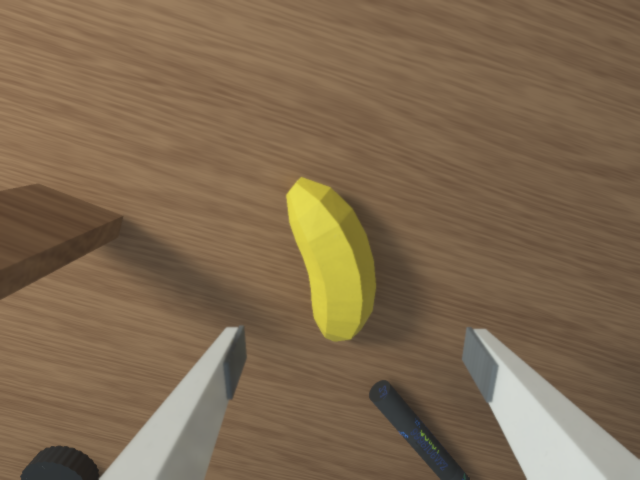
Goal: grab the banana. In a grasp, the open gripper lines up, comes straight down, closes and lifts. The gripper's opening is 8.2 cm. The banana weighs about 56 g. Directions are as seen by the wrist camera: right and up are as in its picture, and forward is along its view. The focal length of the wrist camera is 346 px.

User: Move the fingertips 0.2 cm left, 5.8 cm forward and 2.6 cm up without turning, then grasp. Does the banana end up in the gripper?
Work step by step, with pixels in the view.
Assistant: Open fingertips: [264, 263] and [415, 264]
Their height above the table: 1.2 cm
Way in: clear.
The fingers overlap it by 1.9 cm from their tips.
Width at the pads: 3.8 cm
Once gripped, the pads press on it about 5° from head-on.
Weight: about 56 g
Center of mass: [335, 267], 0.2 cm horizontally from the middle of where it's gripped
The pads can hold that.
Answer: Yes

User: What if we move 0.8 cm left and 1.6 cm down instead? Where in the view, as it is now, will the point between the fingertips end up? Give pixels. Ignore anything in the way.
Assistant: [332, 384]

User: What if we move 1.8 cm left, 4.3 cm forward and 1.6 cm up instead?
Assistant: [308, 284]

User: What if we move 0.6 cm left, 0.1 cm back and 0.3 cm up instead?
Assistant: [339, 334]

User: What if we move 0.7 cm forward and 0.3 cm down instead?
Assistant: [352, 345]
